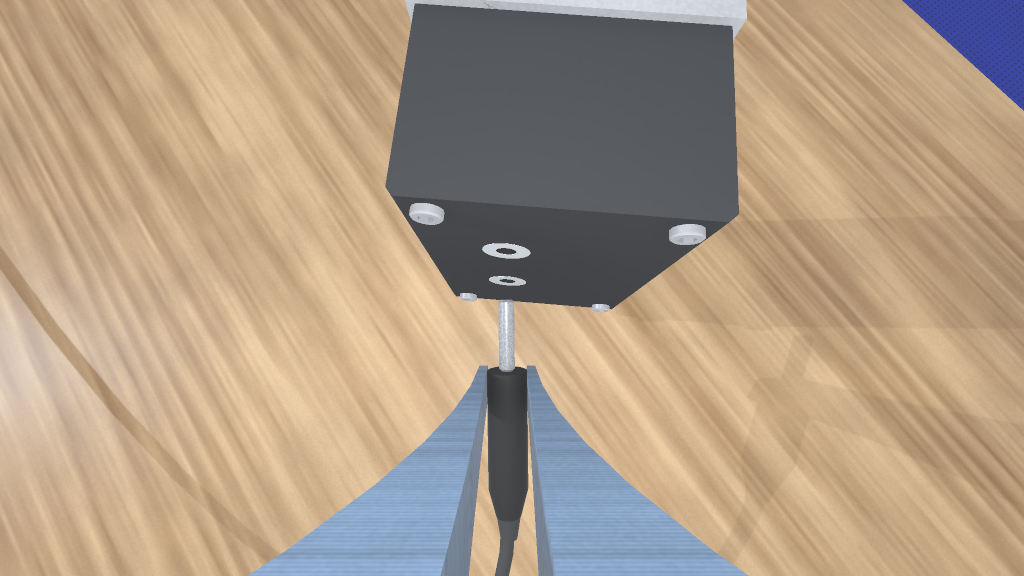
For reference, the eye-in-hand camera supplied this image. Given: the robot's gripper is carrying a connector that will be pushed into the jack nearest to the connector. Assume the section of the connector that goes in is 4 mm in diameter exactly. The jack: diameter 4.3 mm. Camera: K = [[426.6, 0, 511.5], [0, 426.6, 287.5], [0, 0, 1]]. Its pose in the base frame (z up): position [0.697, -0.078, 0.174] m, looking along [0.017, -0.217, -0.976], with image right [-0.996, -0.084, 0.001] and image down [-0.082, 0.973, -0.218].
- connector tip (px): [506, 299]
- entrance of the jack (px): [507, 280]
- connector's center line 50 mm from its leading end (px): [508, 494]
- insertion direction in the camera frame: [0.08, -0.97, 0.22]
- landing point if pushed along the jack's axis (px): [508, 276]
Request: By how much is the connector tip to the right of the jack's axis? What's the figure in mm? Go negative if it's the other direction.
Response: 0.1
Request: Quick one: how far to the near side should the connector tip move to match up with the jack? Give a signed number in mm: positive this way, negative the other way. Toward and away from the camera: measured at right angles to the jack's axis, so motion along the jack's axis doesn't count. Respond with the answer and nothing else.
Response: -4.8
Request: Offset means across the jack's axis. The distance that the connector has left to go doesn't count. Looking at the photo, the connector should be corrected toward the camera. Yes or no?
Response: No
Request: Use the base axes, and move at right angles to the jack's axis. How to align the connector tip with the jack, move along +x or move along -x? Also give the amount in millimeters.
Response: +x, 0.2 mm
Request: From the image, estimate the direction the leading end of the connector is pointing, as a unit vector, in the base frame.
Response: [0.09, -0.96, 0.26]
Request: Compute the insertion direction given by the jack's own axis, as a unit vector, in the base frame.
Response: [0.00, -1.00, 0.00]
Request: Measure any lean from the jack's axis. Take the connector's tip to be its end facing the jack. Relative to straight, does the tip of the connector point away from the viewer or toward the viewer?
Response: toward
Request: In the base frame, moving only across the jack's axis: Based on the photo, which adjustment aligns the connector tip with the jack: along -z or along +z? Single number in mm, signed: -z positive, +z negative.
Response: 4.8
